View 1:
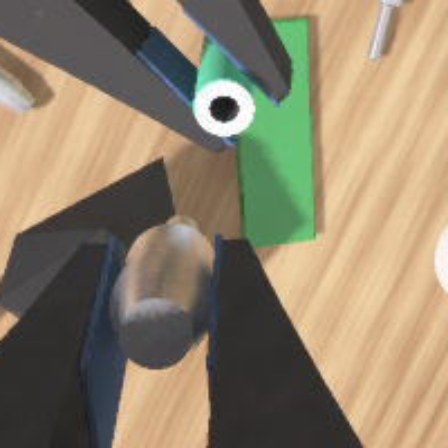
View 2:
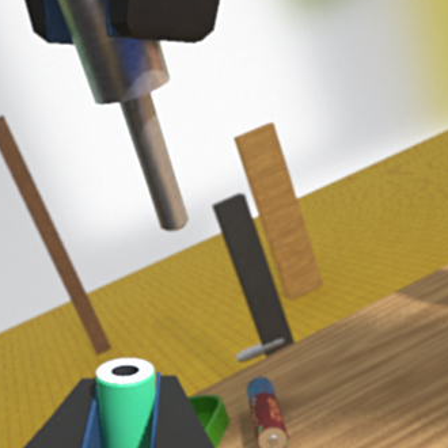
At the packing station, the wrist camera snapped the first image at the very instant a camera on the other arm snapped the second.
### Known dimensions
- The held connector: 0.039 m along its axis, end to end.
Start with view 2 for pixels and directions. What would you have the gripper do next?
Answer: Tilt the held connector's rear end 15° right and 12° farther from the camera, pivoting on its tip. Shift the held connector 8.0 mm left and 1.0 mm closer to the camera. Then slide it straight in.
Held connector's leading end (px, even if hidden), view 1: (181, 230)
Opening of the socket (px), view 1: (224, 108)
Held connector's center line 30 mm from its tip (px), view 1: (163, 301)
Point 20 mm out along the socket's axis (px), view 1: (218, 180)
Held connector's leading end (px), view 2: (175, 226)
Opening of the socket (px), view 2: (125, 370)
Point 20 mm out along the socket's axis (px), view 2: (115, 234)
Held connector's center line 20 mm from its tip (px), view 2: (126, 71)
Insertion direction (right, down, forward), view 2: [0.01, 0.92, 0.39]
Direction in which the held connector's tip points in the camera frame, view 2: [0.25, 0.78, 0.58]
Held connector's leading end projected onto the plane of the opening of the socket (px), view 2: (179, 365)
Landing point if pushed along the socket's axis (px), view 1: (191, 151)

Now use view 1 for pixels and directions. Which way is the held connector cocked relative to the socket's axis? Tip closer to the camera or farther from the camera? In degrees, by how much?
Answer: Farther, 19°

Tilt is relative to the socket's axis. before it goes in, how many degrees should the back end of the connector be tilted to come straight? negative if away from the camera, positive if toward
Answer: -19°
